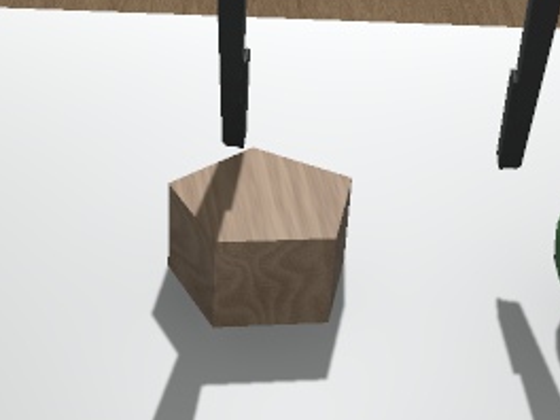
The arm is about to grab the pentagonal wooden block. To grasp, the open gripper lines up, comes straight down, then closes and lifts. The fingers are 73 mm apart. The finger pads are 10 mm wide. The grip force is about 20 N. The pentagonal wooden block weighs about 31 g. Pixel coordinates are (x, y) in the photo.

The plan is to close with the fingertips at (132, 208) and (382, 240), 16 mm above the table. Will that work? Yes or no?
Yes
